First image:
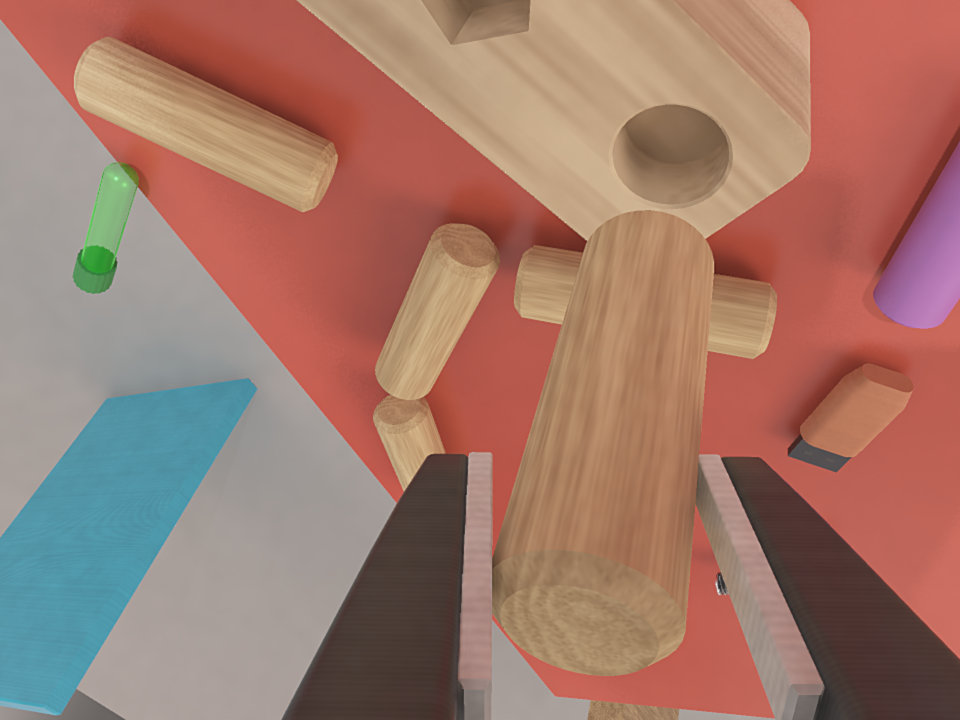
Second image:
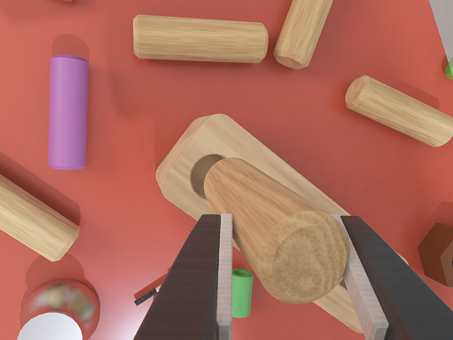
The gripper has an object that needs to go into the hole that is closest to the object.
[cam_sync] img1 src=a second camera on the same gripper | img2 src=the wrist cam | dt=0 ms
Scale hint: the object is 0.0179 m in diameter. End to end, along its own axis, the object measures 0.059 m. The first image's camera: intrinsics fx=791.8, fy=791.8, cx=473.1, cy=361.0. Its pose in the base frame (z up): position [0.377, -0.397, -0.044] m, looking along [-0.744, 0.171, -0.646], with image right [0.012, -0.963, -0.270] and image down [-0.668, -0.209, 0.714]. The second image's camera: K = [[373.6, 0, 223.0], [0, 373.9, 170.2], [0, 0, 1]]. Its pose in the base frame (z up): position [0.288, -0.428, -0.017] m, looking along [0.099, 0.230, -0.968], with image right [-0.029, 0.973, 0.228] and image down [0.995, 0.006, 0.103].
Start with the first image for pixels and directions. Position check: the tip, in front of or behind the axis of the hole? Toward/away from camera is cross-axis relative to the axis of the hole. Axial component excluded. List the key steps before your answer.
The first image: tip at (648, 259), hole at (669, 158)
The second image: tip at (230, 183), hole at (214, 177)
Let g be the gap along the axis, d the offset away from the first image's camera, and s the offset to the right in the first image
s ≈ -0.1 mm
In the first image it looks 13.8 mm out along the axis: 0.54 g + 0.84 d = 13.8
In the second image it looks 5.3 mm out along the axis: 0.24 g - 0.5 d - 0.83 s = 5.3
Solving: g = 23.9 mm, d = 1.0 mm
Final answer: behind
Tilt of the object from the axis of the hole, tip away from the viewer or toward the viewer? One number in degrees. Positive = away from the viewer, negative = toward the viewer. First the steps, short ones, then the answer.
If it were straight, the object would be seen about 39° from end-on
It's seen about 34° from end-on
Its rear end leans 39 - 34 = 5° toward the viewer, so its tip points away from the viewer
Final answer: +5
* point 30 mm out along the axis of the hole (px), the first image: (644, 281)
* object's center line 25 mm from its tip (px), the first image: (626, 376)
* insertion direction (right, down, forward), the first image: [0.27, -0.71, 0.65]
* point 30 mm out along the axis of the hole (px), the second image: (234, 189)
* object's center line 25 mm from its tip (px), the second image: (252, 206)
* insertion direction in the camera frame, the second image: [-0.23, -0.10, 0.97]
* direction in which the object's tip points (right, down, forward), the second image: [-0.22, -0.20, 0.95]
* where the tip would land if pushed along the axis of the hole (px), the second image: (214, 175)
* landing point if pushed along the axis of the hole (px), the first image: (667, 164)
